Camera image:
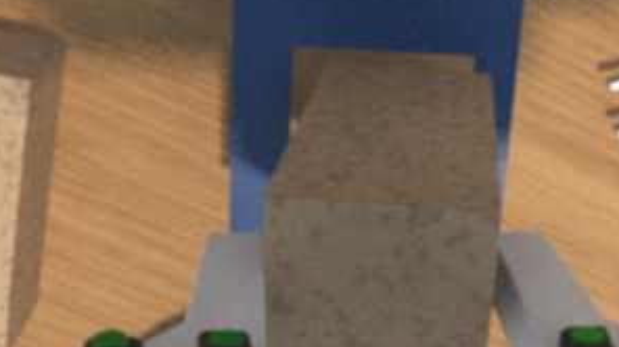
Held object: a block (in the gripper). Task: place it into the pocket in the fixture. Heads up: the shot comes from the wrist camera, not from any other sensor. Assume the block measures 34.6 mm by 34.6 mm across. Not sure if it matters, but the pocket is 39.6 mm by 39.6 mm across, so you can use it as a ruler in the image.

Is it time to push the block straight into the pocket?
Not yet. Swing the block's rear end 5.8° right, pivoting on its tip. Shift the block 5 mm left. Then push it straight in.
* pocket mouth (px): (380, 138)
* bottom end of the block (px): (405, 145)
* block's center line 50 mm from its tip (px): (388, 239)
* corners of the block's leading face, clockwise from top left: (327, 63), (490, 73), (478, 224), (323, 213)
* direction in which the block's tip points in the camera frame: [0.16, -0.41, 0.90]
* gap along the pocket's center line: 4 mm
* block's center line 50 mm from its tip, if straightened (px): (418, 241)
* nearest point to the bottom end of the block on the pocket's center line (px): (380, 144)
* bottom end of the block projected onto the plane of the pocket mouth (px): (404, 139)
